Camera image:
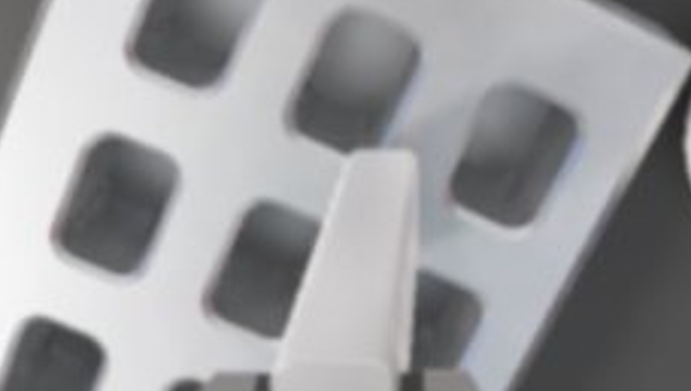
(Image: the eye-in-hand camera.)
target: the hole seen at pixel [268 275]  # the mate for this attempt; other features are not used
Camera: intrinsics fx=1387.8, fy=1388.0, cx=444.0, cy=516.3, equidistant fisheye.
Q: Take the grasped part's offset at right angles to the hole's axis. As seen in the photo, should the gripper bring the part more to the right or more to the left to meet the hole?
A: It should bring it more to the left.
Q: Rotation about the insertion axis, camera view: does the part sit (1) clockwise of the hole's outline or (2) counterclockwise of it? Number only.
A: 2
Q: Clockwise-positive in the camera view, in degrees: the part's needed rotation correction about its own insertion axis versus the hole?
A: 25.2°
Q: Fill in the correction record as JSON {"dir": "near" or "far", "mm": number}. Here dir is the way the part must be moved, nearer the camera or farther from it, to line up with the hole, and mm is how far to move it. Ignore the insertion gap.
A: {"dir": "far", "mm": 14.2}
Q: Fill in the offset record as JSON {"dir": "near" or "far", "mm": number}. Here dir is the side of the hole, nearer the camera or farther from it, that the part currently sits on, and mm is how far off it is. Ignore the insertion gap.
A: {"dir": "near", "mm": 14.2}
